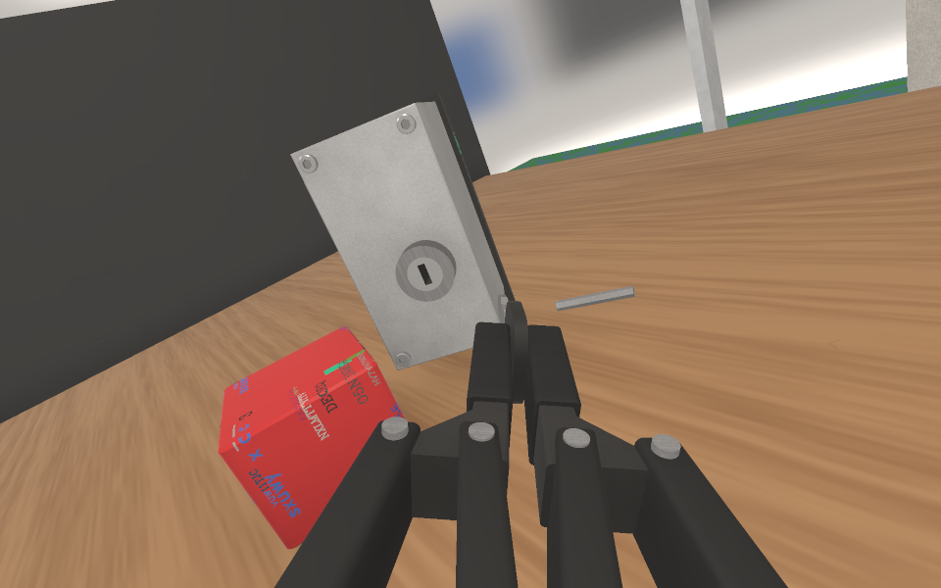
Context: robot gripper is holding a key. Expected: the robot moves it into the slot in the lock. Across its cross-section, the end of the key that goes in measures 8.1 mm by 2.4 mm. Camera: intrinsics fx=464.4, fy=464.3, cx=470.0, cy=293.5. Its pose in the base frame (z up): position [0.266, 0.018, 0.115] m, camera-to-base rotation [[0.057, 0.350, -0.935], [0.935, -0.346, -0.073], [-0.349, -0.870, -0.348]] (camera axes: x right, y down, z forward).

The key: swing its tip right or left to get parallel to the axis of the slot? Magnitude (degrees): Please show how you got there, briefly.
Tip at (501, 297)
50 mm back along its center line: (517, 364)
If it were straight, that would be at (503, 372)
The difference has a component of 12.3 px right
At about 3.79 px/mm, that's 12.3 / 3.79 = 3.2 mm
Its tail end leans asin(3.2 / 50) = 4° that way, so its tip points left
Answer: 4° right
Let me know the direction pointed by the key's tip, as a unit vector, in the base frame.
[-1.00, 0.03, -0.02]
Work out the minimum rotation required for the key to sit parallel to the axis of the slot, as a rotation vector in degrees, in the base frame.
[0, 1, -5]
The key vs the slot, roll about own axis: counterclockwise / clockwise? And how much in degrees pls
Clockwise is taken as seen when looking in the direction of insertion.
22° clockwise
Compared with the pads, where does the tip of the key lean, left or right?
Left
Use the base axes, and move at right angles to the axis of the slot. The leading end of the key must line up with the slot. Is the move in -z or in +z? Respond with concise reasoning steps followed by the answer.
Move right ≈ -29.9 mm, along [0.10, 0.85, -0.51]
Move away from the camera ≈ 2.1 mm, along [-0.06, -0.51, -0.86]
z: -29.9 × -0.51 + 2.1 × -0.86 = 13.4 mm
Answer: +z
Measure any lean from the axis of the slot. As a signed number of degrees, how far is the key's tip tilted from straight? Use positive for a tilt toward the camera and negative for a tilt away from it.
-3°
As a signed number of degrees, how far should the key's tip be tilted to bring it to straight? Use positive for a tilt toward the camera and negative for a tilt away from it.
+3°
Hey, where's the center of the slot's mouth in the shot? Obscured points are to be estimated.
(424, 274)
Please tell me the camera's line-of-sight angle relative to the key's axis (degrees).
21
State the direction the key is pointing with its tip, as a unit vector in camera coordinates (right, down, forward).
[-0.02, -0.34, 0.94]
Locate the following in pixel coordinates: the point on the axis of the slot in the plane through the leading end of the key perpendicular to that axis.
(419, 287)
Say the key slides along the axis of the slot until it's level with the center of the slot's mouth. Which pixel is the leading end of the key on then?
(501, 283)
